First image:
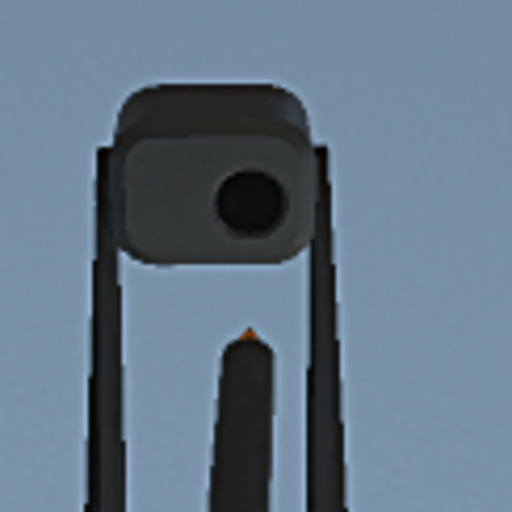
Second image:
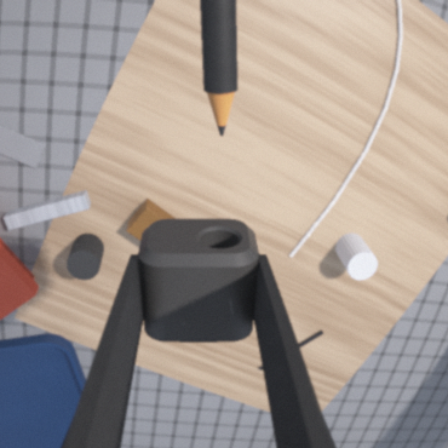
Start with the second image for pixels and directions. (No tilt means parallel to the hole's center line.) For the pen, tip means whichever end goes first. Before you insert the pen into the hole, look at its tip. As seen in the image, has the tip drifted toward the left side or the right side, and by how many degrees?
The right side, 2.2 degrees
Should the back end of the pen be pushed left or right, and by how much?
Right, 2.2°
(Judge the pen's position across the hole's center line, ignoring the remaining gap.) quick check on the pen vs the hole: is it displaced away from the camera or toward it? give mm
toward the camera, 9.3 mm
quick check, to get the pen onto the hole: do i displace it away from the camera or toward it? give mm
away from the camera, 9.3 mm
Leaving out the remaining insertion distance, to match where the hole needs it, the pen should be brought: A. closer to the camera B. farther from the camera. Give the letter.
B
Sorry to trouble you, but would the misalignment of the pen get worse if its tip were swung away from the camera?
Yes
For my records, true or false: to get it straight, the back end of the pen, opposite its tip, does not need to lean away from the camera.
False
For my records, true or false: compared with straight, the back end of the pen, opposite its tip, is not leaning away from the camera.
True
